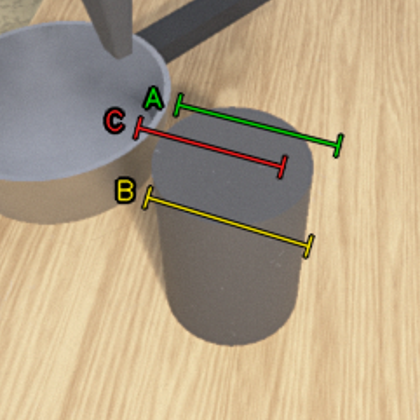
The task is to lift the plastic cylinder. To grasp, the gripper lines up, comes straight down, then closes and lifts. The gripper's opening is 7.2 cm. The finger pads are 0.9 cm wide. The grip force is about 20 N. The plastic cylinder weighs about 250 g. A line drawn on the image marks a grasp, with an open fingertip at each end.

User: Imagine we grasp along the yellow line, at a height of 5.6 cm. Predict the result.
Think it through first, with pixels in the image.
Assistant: Open fingertips: (147, 197) and (308, 246)
Way in: clear.
The fingers overlap it by 3.2 cm from their tips.
Width at the pads: 6.2 cm
Once gripped, the pads press on it head-on.
Weight: about 250 g
Center of mass: (231, 230), 0.5 cm horizontally from the middle of where it's gripped
The pads can hold that.
Answer: It's held firmly, and lifts cleanly.
